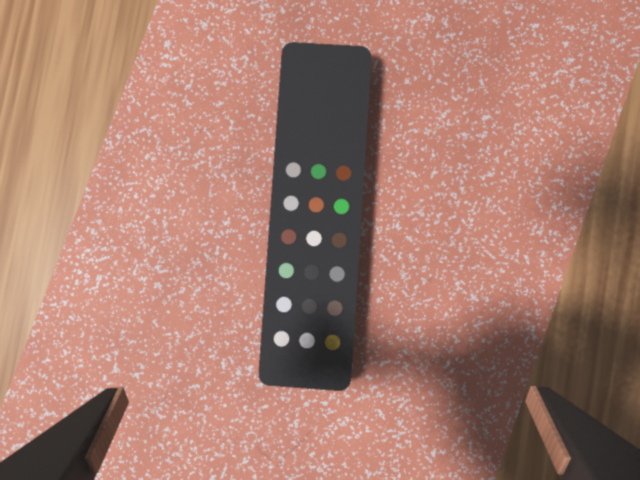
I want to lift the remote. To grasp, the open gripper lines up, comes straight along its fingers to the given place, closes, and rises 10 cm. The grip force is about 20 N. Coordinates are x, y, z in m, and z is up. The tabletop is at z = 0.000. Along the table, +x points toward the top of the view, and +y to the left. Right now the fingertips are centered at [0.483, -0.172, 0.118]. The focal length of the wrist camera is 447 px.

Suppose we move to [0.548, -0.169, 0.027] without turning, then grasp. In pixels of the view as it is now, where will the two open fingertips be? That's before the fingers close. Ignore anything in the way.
[213, 189] and [429, 187]

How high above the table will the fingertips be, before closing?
0.027 m

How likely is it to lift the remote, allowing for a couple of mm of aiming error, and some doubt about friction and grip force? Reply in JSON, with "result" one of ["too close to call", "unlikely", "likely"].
{"result": "unlikely"}

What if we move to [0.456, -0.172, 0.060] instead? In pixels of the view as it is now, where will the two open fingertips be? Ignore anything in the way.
[195, 419] and [459, 419]

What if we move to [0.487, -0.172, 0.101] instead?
[154, 362] and [500, 361]
